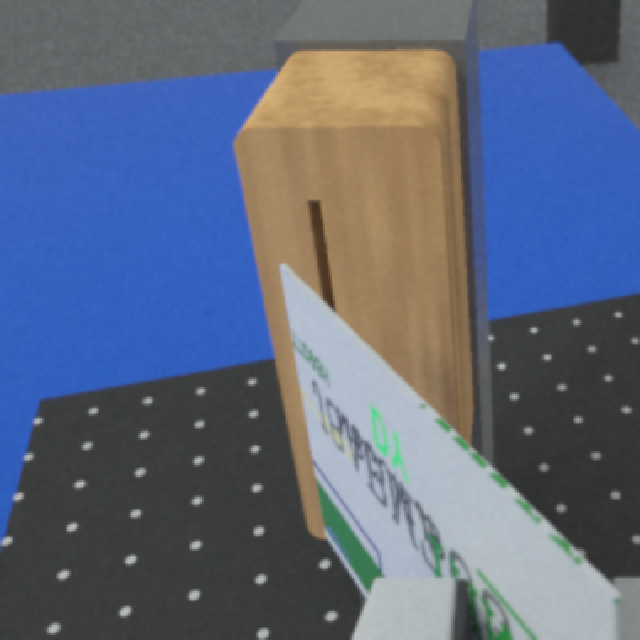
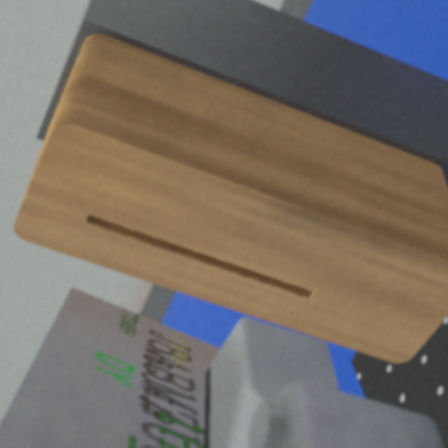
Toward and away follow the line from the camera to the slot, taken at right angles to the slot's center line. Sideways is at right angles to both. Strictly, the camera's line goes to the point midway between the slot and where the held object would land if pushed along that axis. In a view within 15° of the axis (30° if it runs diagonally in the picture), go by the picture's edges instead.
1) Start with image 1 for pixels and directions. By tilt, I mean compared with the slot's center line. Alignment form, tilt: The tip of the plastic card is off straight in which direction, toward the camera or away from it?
The tip is off straight by 21.3° away from the camera.
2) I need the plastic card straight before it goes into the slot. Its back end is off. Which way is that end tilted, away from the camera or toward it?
Toward the camera.
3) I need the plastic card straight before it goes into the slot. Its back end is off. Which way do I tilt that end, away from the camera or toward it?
Away from the camera.
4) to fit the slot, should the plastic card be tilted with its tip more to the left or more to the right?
right
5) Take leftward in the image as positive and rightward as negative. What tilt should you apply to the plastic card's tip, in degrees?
-27.4°
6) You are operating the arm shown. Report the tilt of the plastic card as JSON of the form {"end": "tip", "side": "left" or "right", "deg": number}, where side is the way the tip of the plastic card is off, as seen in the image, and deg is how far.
{"end": "tip", "side": "left", "deg": 27.4}
